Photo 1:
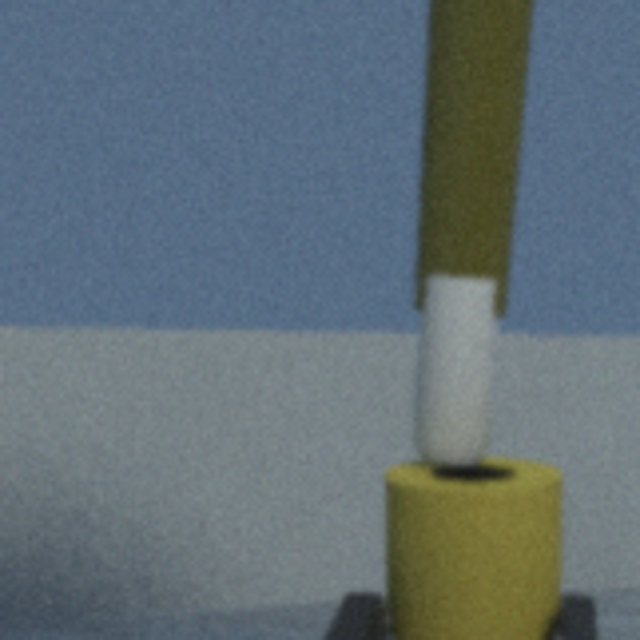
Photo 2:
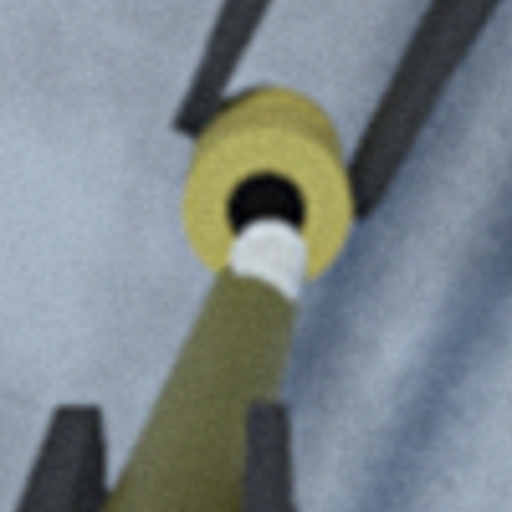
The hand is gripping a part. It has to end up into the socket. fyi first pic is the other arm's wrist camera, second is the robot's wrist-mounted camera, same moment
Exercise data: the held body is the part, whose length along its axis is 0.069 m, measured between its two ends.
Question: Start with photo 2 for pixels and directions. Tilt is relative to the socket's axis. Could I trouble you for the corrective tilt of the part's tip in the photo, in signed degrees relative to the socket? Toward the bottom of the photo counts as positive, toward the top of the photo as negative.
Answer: +3°
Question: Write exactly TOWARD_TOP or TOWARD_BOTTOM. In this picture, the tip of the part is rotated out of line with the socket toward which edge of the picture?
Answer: TOWARD_TOP
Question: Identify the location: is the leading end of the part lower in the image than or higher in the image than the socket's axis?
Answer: lower
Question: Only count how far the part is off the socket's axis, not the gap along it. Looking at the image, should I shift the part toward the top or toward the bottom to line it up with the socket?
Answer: Shift it toward the top of the image.
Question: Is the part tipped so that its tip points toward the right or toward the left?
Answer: Its tip points toward the right.
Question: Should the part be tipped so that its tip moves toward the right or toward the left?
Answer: Its tip should move toward the left.
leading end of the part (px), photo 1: (449, 460)
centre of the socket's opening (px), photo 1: (473, 473)
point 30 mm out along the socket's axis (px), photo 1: (472, 109)
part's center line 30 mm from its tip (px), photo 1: (474, 107)
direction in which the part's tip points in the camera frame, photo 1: [-0.07, 0.98, 0.16]
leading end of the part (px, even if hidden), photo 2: (271, 253)
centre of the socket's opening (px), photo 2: (266, 210)
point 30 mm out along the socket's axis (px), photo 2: (265, 298)
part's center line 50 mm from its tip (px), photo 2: (198, 460)
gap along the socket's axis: 0 mm
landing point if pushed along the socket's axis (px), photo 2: (271, 252)
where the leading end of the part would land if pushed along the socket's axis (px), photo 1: (449, 465)
